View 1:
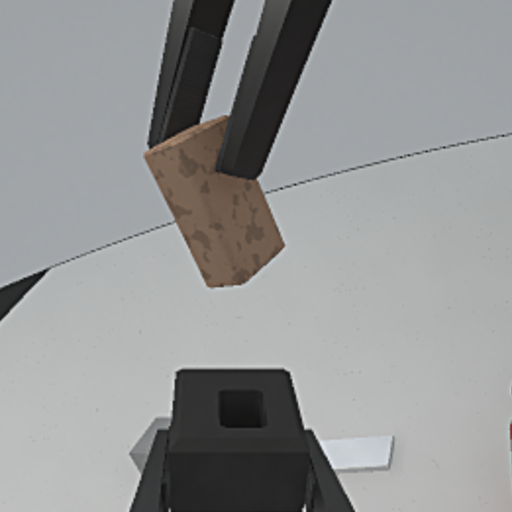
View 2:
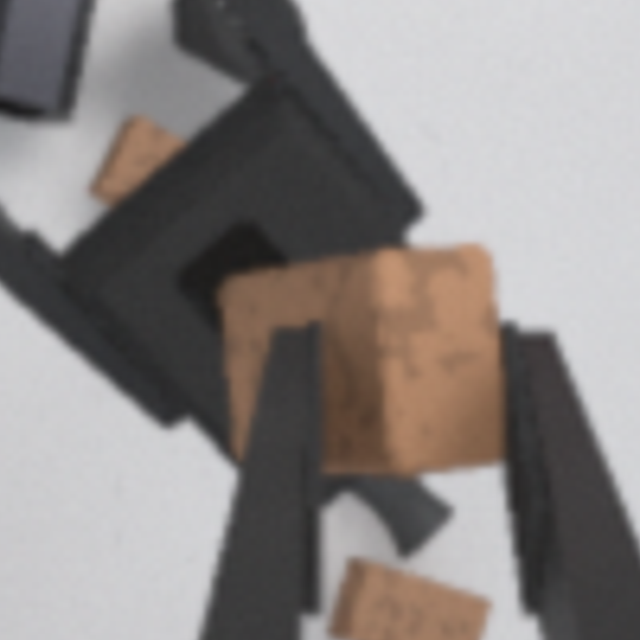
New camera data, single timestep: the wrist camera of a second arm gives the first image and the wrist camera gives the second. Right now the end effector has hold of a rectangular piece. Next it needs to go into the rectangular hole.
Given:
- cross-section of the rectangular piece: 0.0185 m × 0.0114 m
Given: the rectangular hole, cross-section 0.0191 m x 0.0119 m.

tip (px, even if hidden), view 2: (280, 369)
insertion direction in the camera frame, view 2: [-0.15, -0.31, 0.94]
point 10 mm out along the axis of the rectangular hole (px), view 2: (271, 328)
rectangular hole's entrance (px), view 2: (260, 306)
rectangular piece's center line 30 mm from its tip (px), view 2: (430, 359)

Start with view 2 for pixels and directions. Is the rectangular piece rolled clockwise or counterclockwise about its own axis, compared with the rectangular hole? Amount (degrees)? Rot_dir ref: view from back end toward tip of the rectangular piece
clockwise, 39 degrees

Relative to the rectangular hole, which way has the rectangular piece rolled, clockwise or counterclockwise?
clockwise
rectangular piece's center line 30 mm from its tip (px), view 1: (191, 144)
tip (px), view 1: (247, 267)
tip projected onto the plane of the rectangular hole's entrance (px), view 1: (242, 416)
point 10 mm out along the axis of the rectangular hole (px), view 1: (243, 372)

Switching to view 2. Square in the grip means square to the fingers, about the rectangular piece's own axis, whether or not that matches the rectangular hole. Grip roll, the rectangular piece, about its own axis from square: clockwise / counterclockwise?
counterclockwise

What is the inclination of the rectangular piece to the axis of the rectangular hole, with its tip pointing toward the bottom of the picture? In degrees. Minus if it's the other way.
16

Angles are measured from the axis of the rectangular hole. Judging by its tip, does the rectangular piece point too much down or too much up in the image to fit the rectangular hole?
down
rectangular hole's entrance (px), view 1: (242, 407)
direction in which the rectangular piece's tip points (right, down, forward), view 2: [-0.43, -0.01, 0.90]
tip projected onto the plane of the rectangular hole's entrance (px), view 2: (237, 279)

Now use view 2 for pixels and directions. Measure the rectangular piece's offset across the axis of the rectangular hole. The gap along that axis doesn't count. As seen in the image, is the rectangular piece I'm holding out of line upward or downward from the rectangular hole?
upward

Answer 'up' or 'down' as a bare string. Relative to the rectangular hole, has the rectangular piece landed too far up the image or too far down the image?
up

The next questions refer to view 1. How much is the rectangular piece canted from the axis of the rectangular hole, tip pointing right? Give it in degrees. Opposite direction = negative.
24
